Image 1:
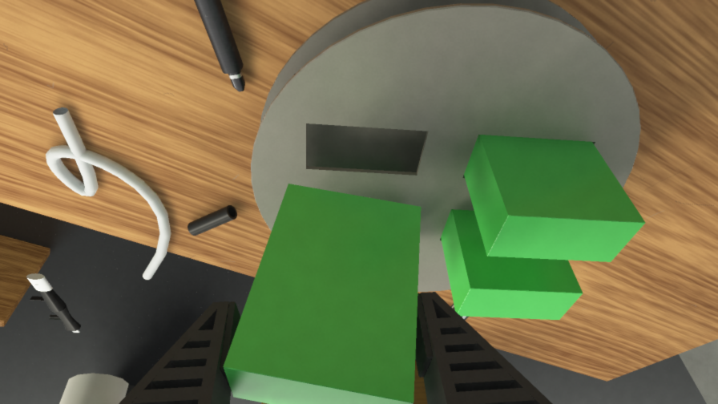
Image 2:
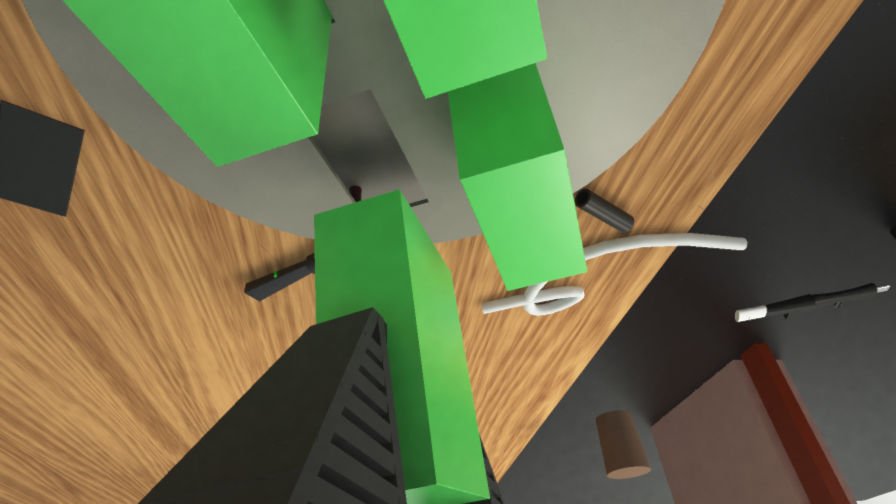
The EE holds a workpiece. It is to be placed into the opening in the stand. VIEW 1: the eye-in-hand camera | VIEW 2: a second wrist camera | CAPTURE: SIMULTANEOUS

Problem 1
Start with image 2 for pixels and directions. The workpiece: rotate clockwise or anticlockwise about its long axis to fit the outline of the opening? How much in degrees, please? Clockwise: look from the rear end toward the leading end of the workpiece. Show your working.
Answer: Across its leading end, its midline runs from x=354, y=256 to x=428, y=236
Matched to the opening, that would run from x=354, y=257 to x=428, y=235
So it's rolled about 1° clockwise
So: 1° anticlockwise

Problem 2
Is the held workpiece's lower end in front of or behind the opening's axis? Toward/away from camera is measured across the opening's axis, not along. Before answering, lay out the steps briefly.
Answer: Image 2: leading end at x=390, y=246, opening at x=367, y=162
Image 1: leading end at x=351, y=215, opening at x=364, y=150
Let g be the gap along the axis, d the offset away from image 2's camera, and s the offset to the right in image 2
s ≈ 7.1 mm
In image 2 it looks 23.2 mm out along the axis: 0.67 g + 0.74 d - 0.02 s = 23.2
In image 1 it looks 23.9 mm out along the axis: 0.63 g - 0.4 d + 0.66 s = 23.9
Solving: g = 32.1 mm, d = 2.5 mm
So: behind

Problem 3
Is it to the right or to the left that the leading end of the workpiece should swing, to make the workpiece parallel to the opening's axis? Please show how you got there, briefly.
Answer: Leading end at x=390, y=246
50 mm back along its center line: x=410, y=427
If it were straight, that would be at x=393, y=421
The difference has a component of 17.8 px to the right
At about 4.38 px/mm, that's 17.8 / 4.38 = 4.1 mm
Its rear end leans asin(4.1 / 50) = 5° that way, so its leading end points to the left
So: right

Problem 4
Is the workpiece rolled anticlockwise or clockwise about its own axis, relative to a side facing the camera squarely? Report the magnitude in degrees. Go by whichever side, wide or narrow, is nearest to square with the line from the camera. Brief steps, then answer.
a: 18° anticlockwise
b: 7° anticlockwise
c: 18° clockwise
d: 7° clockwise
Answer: Across its leading end, its midline runs from x=354, y=256 to x=428, y=236
Square to the camera, that would run from x=350, y=250 to x=430, y=242
So it's rolled about 18° anticlockwise
So: a

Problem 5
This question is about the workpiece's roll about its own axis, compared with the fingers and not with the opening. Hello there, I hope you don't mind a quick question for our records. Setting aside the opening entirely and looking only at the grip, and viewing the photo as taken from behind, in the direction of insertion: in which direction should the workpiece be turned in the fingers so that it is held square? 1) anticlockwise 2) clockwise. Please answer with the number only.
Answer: 1

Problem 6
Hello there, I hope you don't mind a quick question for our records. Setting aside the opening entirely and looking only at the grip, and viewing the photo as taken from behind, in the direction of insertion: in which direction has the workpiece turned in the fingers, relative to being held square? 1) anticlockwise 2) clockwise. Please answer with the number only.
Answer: 2

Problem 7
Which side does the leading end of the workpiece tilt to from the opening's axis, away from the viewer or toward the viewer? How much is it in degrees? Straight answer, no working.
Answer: 7° toward

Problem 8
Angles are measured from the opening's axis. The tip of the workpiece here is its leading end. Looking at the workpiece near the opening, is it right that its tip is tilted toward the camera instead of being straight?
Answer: Yes
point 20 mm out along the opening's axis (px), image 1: x=365, y=183
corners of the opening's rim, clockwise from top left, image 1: x=306, y=123, x=428, y=131, x=417, y=175, x=305, y=168
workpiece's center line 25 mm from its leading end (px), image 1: x=340, y=271
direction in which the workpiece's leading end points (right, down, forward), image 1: [0.14, -0.71, 0.69]
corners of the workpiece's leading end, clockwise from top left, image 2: x=314, y=214, x=399, y=188, x=451, y=271, x=384, y=289
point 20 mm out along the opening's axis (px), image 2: x=366, y=209
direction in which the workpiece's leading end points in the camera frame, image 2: [-0.14, -0.84, 0.52]
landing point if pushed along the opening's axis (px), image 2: x=389, y=169
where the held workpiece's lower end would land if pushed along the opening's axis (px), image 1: x=351, y=160

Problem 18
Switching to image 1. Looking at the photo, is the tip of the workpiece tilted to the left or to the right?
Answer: To the right.

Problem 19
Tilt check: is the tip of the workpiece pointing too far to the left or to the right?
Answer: right
